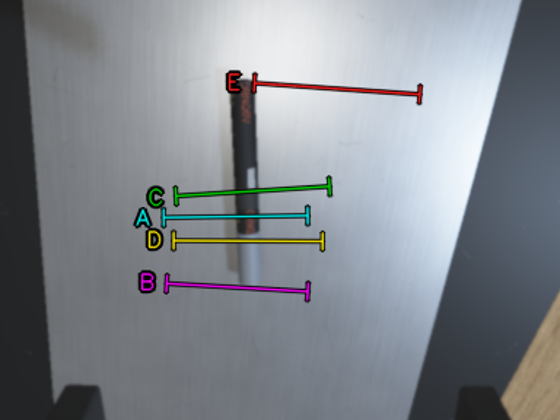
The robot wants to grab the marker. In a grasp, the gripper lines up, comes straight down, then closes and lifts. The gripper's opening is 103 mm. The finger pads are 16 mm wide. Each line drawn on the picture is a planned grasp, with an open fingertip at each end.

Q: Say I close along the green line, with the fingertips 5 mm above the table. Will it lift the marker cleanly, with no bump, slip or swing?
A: Yes.
